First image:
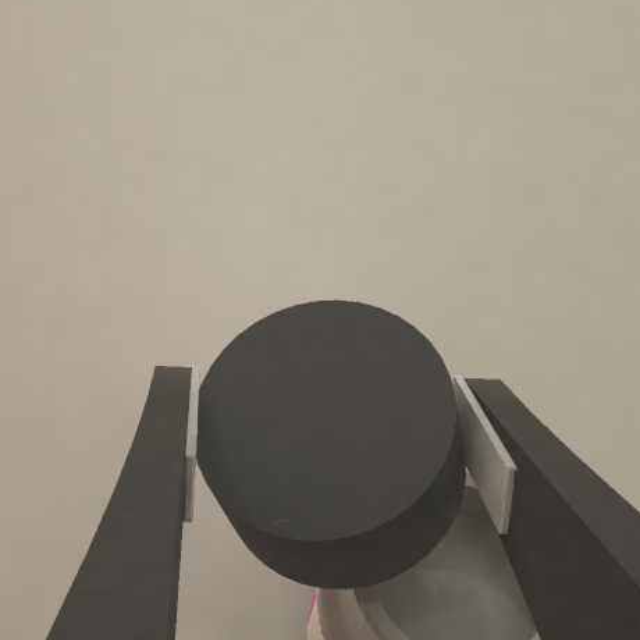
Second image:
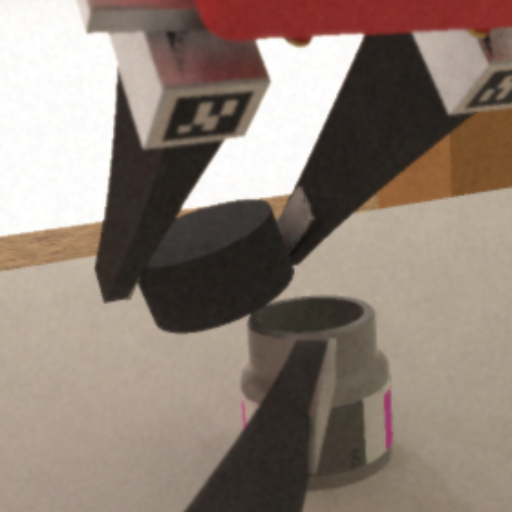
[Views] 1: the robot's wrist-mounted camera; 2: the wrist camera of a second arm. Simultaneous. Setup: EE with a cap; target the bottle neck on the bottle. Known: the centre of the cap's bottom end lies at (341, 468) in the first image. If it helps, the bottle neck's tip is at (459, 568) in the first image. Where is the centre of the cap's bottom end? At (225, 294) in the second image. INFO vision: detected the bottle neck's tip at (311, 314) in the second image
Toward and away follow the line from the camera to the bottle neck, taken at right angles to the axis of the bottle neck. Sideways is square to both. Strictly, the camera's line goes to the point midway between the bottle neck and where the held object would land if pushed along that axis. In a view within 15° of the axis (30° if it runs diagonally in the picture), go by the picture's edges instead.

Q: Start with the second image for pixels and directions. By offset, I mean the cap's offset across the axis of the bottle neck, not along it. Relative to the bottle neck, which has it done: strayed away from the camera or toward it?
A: away

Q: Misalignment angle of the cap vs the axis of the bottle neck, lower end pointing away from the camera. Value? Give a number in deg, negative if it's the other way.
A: 6.8

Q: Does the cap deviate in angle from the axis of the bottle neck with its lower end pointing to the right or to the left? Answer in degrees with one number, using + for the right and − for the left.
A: 15.1

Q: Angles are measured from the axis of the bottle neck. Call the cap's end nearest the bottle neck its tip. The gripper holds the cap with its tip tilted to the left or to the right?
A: The tip is tilted to the right.
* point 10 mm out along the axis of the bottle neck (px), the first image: (474, 543)
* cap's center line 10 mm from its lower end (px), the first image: (330, 439)
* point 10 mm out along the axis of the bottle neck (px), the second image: (309, 278)
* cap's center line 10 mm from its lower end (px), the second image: (212, 261)
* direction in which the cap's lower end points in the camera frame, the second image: [0.27, 0.89, 0.37]
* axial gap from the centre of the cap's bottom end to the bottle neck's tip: 6.2 mm
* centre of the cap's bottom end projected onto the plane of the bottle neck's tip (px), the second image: (227, 316)
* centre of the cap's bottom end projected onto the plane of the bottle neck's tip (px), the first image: (336, 485)

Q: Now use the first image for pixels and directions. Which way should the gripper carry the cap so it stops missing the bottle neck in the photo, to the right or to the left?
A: It should carry it to the right.
